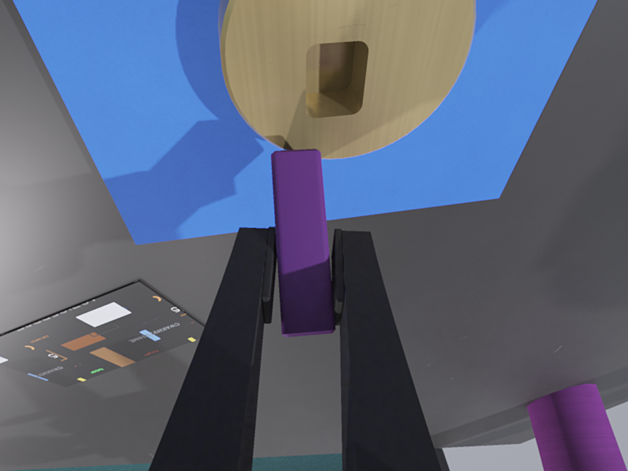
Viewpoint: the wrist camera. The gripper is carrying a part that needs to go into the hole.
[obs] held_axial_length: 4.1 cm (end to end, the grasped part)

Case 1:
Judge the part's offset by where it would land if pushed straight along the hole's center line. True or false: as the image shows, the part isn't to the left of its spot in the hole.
False

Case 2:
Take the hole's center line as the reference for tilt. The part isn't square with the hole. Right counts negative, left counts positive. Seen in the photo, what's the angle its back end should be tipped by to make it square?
-12°

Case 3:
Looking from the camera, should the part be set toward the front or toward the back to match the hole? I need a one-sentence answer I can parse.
It should be set toward the front.

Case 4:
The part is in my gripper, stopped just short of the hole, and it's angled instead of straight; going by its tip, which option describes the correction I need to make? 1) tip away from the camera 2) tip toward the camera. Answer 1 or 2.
1

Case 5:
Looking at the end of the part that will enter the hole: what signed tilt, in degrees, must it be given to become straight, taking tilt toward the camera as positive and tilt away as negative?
-28°

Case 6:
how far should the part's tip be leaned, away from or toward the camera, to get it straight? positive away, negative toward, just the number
+28°
